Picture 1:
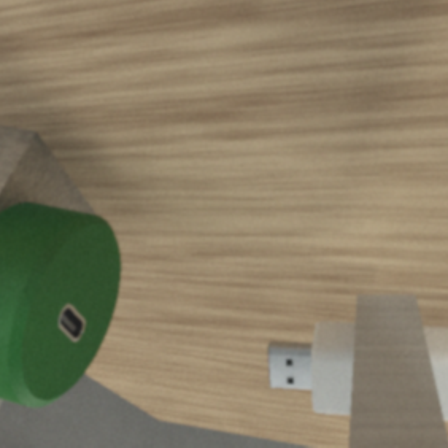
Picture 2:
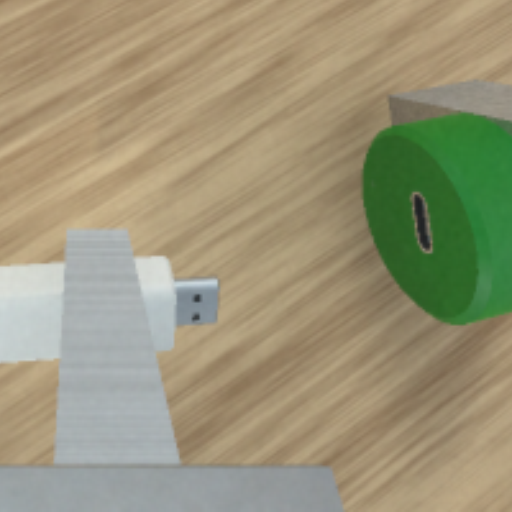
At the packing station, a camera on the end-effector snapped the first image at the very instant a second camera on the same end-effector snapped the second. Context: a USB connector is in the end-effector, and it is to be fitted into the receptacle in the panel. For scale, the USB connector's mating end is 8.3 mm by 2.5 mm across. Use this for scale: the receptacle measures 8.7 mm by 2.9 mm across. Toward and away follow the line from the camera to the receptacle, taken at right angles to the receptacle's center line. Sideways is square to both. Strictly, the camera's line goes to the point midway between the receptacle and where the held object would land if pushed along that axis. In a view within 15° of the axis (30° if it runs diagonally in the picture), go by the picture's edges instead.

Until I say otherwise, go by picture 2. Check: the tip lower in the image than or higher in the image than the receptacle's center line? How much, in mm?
4 mm lower
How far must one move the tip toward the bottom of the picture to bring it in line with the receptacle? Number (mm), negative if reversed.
-4
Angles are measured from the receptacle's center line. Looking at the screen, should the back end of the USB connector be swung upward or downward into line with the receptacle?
downward
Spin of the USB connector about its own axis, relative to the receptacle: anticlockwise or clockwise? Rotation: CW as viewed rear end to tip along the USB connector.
Clockwise
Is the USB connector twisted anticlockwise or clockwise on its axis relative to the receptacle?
Clockwise
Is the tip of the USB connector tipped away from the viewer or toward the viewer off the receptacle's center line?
Toward
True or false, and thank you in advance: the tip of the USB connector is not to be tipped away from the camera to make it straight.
False
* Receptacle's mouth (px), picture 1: [71, 323]
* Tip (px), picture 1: [269, 364]
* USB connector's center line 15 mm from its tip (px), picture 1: [366, 368]
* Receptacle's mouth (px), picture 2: [422, 222]
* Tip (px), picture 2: [216, 299]
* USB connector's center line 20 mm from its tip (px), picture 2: [83, 308]
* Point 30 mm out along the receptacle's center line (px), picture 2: [254, 260]
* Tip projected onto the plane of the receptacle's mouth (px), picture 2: [426, 249]
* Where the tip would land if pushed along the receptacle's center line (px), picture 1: [62, 314]
